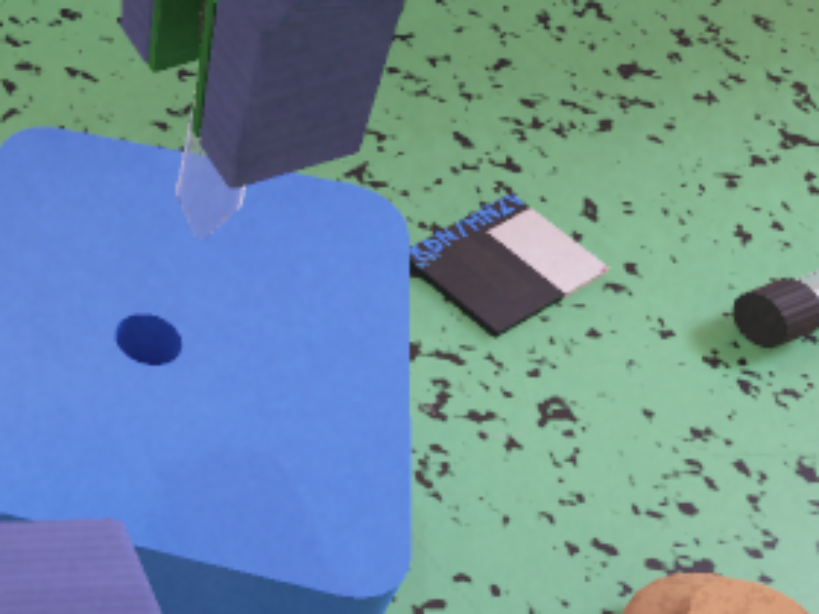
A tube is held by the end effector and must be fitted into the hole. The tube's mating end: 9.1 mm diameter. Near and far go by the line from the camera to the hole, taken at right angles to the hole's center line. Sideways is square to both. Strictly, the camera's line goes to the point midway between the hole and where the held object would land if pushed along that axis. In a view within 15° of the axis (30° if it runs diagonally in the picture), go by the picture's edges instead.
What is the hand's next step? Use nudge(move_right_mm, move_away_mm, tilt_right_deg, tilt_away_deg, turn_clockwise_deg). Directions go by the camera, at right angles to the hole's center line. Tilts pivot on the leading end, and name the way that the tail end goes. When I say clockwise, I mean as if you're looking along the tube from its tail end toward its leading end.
nudge(-2.5, 3.1, 4, 1, 0)
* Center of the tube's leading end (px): (201, 233)
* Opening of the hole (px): (148, 339)
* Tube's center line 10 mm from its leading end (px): (211, 185)
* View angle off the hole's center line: 40°
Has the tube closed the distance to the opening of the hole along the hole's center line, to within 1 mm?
No
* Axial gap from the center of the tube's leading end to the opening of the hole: 30.1 mm
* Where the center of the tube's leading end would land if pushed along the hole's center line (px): (159, 358)
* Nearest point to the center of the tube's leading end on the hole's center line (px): (188, 213)
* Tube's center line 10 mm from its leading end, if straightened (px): (216, 186)
